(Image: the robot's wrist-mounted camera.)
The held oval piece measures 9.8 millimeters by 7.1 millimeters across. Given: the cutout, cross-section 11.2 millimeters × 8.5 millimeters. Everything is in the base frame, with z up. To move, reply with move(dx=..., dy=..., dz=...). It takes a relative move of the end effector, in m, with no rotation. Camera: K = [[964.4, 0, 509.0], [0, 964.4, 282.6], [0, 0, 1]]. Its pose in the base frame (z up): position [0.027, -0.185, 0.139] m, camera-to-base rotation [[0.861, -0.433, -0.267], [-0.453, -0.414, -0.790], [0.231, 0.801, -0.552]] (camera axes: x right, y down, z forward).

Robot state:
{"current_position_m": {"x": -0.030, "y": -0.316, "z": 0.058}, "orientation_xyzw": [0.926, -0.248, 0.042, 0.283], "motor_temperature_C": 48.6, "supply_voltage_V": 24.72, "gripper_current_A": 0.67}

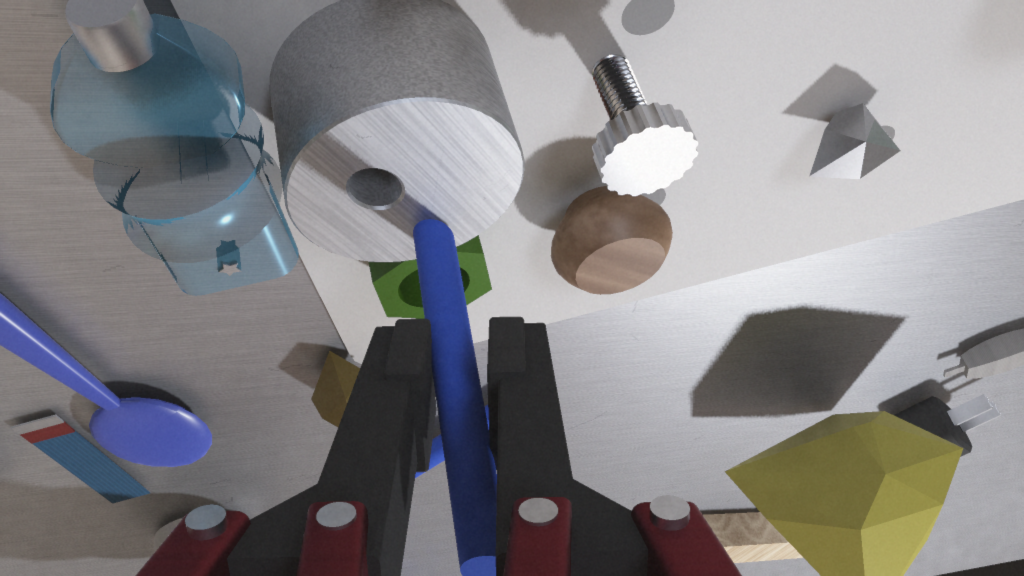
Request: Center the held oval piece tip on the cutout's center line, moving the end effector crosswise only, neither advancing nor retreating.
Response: move(dx=-0.001, dy=0.018, dz=0.000)
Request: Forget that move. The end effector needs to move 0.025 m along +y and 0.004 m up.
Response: move(dx=0.000, dy=0.025, dz=0.004)
